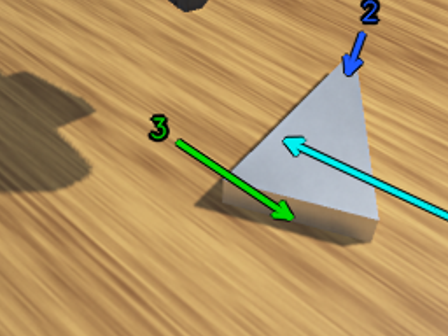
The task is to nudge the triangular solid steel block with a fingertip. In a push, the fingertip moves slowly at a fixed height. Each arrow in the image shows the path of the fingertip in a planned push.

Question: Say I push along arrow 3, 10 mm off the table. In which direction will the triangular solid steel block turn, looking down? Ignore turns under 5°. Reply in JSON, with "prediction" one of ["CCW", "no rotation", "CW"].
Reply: {"prediction": "CCW"}

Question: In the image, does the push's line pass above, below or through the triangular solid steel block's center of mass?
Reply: Below it

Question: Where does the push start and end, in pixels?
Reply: From [178, 142] to [289, 216]
